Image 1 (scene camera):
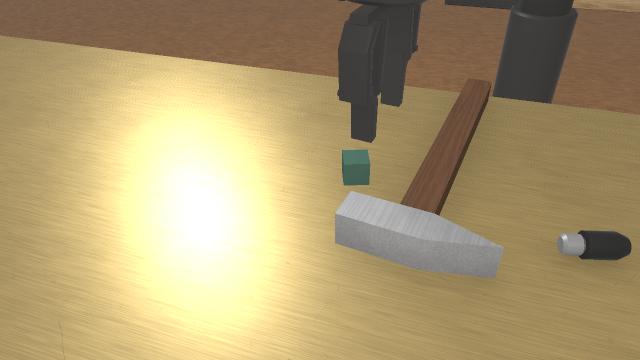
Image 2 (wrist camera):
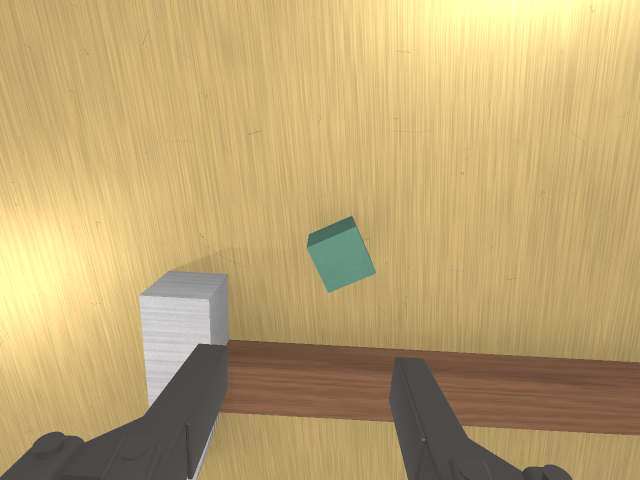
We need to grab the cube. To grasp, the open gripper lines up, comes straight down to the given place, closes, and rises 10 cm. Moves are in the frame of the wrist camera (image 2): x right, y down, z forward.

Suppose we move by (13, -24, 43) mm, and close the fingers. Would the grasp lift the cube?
Yes

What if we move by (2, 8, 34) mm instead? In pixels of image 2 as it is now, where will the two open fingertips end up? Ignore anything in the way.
(255, 355) and (377, 363)

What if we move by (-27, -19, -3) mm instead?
(127, 302) and (295, 313)

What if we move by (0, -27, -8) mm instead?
(220, 277) and (397, 289)

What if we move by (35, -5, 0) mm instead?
(351, 348) and (514, 359)

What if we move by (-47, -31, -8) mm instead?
(40, 261) and (219, 273)

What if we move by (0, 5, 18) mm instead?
(241, 364) and (380, 374)
